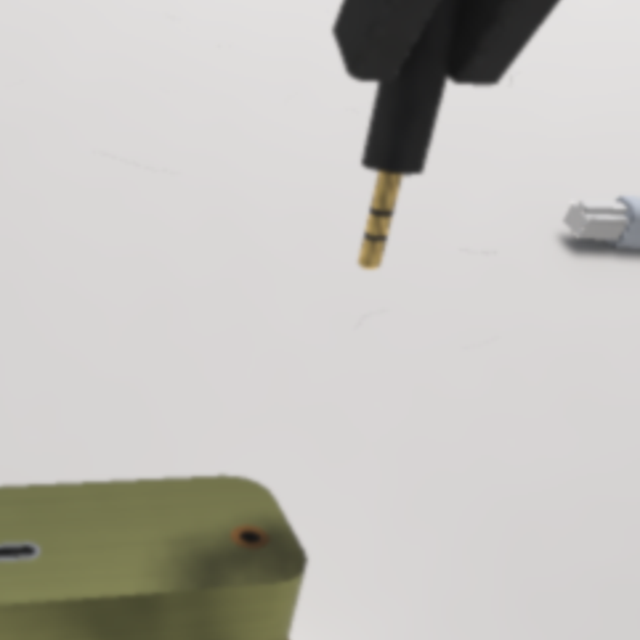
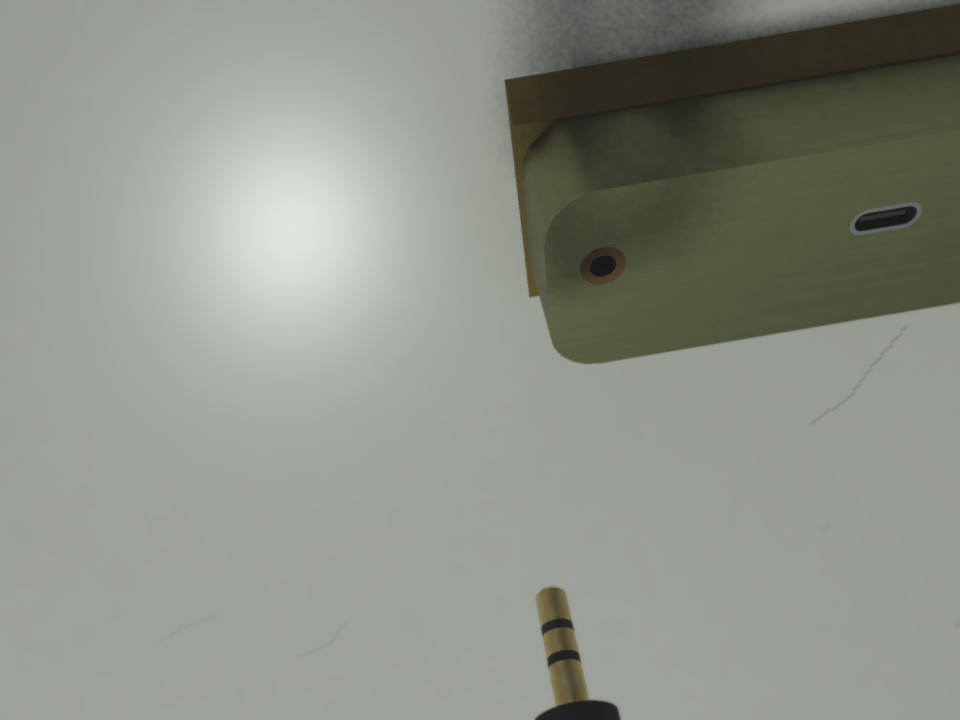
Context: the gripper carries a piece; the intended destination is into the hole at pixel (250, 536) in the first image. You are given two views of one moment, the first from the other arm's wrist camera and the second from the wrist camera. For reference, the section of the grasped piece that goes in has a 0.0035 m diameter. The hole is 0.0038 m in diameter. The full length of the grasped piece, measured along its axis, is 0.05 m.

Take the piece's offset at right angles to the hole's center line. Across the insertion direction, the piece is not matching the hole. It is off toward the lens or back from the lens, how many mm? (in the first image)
Back from the lens, 17.4 mm.

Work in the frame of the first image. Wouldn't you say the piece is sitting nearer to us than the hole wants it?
No

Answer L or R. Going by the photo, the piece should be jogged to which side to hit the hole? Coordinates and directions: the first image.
L

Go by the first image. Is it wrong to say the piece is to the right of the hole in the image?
No

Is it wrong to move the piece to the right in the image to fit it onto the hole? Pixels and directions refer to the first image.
Yes
